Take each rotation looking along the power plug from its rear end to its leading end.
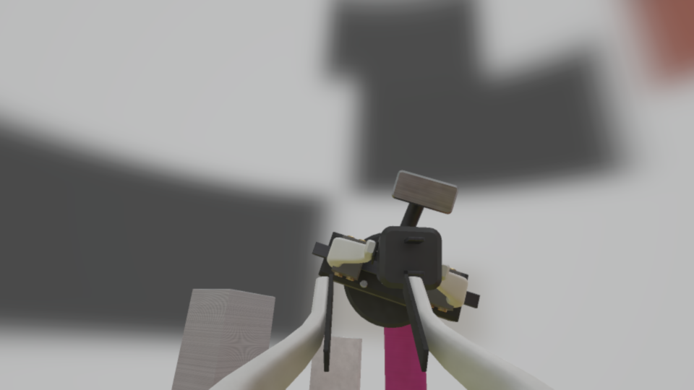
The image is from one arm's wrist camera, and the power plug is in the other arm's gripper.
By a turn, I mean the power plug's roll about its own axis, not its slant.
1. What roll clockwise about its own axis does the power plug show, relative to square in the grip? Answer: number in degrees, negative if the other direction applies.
15
